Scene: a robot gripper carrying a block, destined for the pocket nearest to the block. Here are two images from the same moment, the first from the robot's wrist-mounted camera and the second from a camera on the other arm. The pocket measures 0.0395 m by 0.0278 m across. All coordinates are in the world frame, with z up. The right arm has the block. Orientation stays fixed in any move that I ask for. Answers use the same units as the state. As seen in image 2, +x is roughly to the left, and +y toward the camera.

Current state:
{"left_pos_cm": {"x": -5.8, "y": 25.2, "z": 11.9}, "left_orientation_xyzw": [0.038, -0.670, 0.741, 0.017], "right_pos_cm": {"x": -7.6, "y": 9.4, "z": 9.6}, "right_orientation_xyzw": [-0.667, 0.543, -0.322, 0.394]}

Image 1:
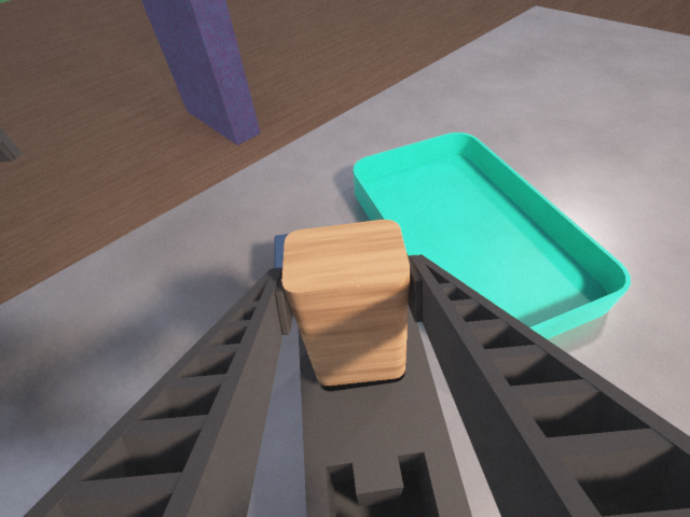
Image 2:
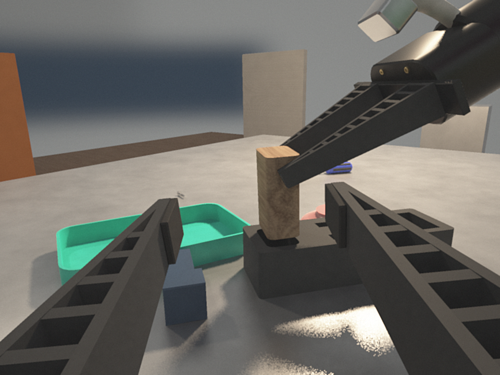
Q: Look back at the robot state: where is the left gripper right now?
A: {"x": -5.8, "y": 25.2, "z": 11.9}
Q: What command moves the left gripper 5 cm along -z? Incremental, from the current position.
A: {"x": 0.0, "y": 0.0, "z": -5.0}
